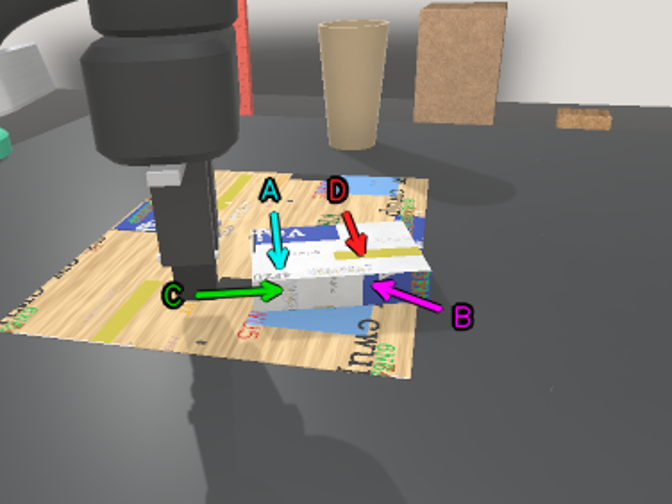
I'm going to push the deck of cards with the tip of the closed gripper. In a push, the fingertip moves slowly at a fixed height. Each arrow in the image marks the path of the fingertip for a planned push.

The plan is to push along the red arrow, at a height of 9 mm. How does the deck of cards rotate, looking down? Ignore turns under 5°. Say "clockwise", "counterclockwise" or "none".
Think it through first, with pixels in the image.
The push goes from (346, 214) to (361, 252).
In the image, it goes mostly down.
The center of mass is at (333, 263).
The push's line passes right of the center of mass.
Pushing down, right of the center of mass, turns it clockwise.
Answer: clockwise
